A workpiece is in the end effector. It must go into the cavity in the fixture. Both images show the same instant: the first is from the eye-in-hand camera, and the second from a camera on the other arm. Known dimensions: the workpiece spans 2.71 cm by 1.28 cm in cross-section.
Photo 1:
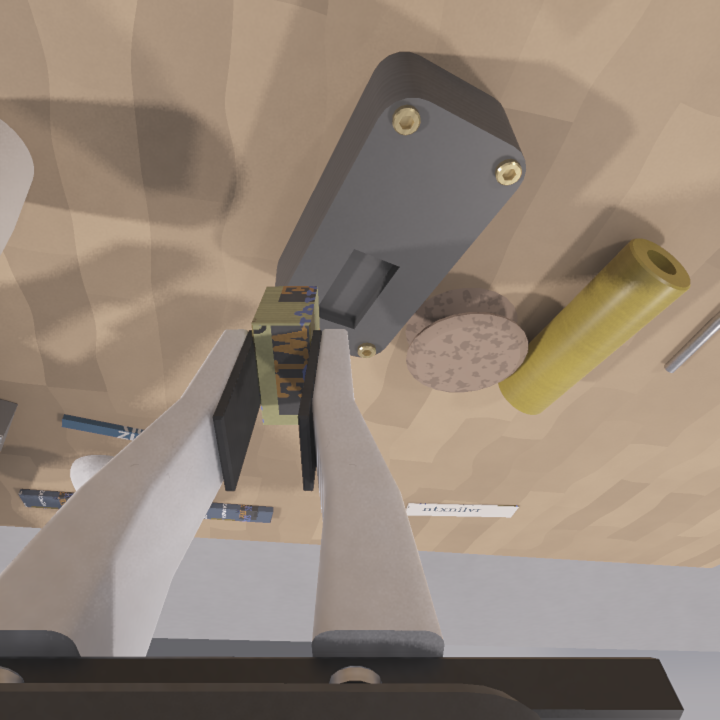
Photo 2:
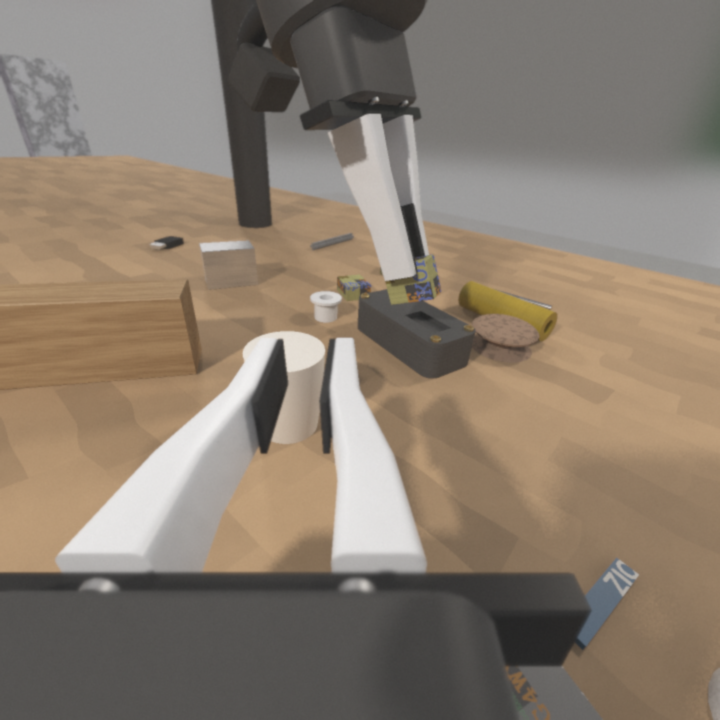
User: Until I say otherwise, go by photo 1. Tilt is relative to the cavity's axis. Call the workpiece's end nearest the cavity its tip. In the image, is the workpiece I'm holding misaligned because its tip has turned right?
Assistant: Yes
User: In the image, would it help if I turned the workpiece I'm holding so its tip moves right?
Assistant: No
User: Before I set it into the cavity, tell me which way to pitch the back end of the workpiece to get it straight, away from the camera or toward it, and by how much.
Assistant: Away from the camera by 21°
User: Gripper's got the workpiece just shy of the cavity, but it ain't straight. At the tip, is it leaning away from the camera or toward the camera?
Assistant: Away
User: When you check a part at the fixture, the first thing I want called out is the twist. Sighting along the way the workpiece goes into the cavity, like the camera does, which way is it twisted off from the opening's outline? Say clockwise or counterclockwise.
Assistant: counterclockwise
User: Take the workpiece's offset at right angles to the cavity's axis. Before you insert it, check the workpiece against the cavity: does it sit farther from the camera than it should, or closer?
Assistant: Closer
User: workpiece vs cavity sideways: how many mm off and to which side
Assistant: 16.0 mm, left
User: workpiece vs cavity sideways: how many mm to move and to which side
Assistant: 16.0 mm, right
